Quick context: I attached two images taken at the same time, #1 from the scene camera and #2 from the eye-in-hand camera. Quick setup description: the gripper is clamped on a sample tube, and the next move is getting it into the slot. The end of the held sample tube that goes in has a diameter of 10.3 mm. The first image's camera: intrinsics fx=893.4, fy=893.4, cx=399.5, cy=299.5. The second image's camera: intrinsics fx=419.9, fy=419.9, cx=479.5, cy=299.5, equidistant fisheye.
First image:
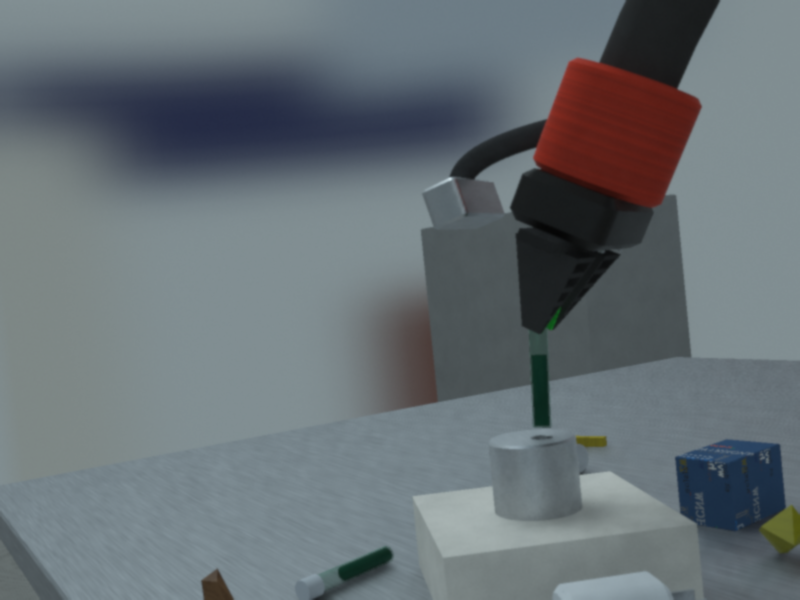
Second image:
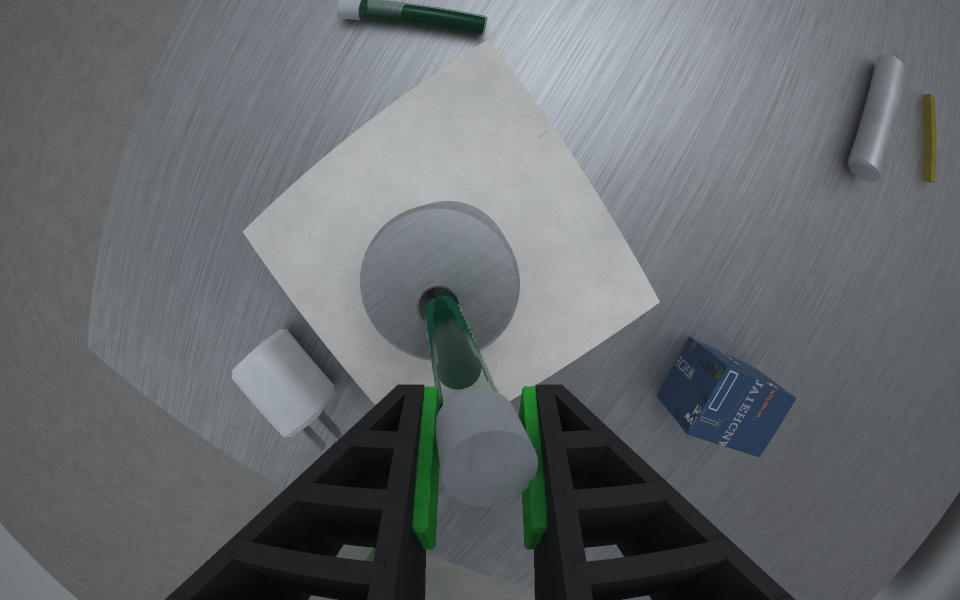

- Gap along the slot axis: 4.8 mm
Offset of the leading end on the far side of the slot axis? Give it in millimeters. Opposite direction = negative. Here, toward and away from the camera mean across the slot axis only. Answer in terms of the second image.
-0.6
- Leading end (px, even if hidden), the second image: x=442, y=312
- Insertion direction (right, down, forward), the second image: [0.00, -0.26, 0.97]
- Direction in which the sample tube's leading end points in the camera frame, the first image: [0.02, 0.99, -0.12]
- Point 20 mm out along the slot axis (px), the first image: x=538, y=400
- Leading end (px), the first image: x=542, y=427
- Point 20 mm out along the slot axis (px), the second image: x=431, y=330
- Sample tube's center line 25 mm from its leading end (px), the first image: x=540, y=382
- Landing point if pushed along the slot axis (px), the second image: x=443, y=307
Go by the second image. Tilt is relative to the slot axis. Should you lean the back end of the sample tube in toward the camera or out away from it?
away
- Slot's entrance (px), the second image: x=438, y=308
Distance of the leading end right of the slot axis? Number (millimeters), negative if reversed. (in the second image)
+1.4
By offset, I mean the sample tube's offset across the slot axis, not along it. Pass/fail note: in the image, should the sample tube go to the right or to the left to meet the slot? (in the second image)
To the left
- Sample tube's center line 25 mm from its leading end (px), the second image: x=451, y=342
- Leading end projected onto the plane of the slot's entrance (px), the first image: x=543, y=436
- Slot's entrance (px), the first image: x=542, y=437
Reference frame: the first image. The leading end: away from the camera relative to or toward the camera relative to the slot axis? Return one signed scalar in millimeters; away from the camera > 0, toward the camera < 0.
+1.4
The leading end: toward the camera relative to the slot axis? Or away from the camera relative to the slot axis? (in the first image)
Away
